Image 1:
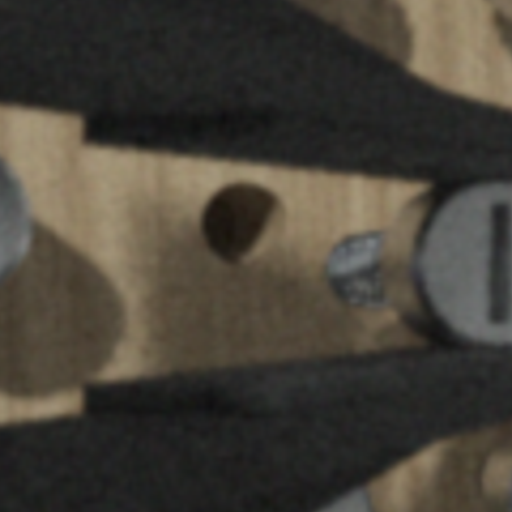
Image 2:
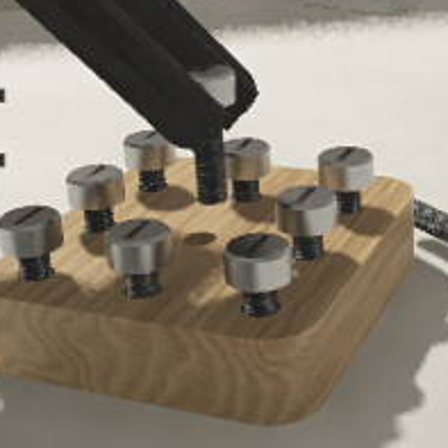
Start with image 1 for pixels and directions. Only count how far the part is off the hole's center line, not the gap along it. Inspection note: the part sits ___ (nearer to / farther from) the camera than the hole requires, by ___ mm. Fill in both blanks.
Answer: Farther from, 5 mm
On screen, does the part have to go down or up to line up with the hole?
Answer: Up
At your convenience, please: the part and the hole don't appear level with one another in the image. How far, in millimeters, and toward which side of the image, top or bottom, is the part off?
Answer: Toward the bottom, 4 mm
